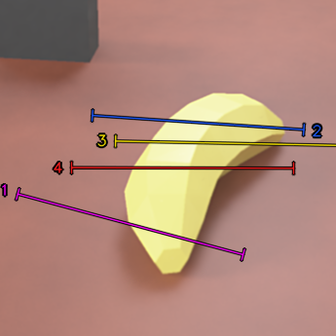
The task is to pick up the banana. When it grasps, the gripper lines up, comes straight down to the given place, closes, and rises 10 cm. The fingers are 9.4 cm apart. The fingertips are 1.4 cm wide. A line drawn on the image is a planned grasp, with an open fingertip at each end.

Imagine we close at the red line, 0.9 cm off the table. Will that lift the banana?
Yes
